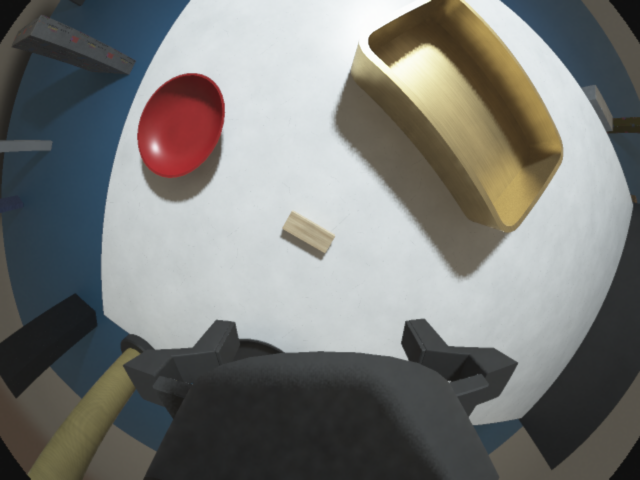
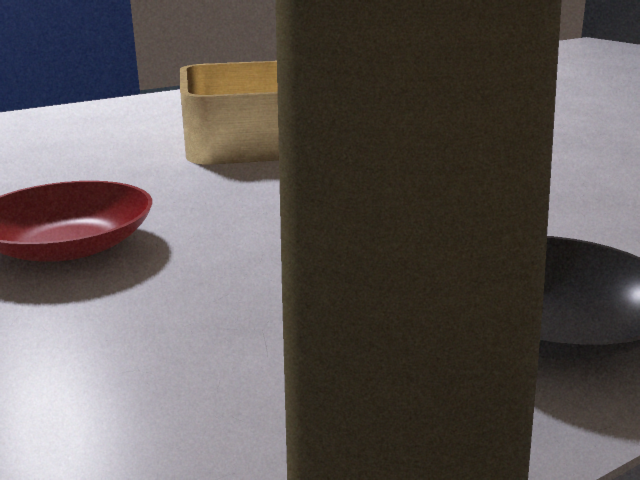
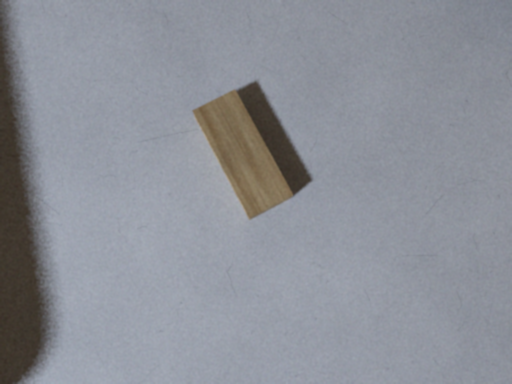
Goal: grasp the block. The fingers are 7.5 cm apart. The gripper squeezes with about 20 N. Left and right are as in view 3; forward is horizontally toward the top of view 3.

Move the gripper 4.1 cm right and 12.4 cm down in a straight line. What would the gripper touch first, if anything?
Nothing
